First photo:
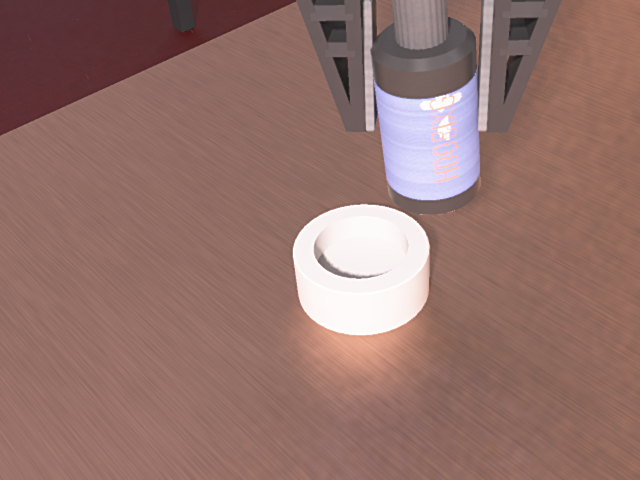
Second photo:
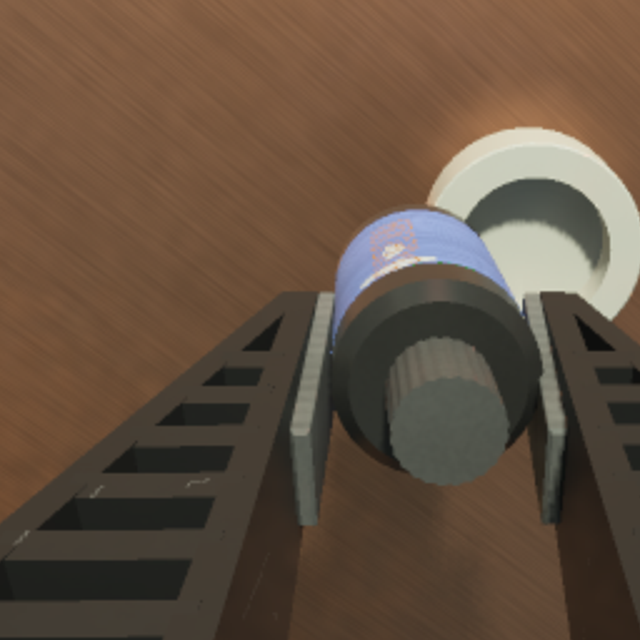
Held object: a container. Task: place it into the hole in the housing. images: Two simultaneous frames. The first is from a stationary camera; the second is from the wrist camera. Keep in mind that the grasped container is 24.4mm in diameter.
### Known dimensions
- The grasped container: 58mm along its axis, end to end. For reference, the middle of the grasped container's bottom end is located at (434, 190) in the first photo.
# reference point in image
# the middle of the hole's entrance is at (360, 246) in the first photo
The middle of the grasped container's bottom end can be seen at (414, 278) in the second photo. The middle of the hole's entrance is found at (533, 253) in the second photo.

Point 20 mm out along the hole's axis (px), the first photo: (357, 191)
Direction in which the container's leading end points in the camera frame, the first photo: [0.16, 0.73, 0.66]
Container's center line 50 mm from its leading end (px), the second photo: (442, 402)
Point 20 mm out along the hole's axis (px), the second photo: (546, 288)
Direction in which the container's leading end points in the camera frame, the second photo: [-0.10, -0.33, 0.94]
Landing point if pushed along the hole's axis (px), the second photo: (415, 240)
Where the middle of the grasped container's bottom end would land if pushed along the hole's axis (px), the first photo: (433, 253)

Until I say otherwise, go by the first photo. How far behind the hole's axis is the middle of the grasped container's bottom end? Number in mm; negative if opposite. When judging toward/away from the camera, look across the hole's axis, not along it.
-4

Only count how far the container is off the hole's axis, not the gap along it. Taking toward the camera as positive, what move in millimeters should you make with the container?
-4 mm

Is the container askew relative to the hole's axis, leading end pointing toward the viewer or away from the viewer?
Away

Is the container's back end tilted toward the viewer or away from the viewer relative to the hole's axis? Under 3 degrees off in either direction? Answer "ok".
ok

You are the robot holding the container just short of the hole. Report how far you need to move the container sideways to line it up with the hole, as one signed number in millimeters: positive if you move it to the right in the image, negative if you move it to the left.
-21 mm
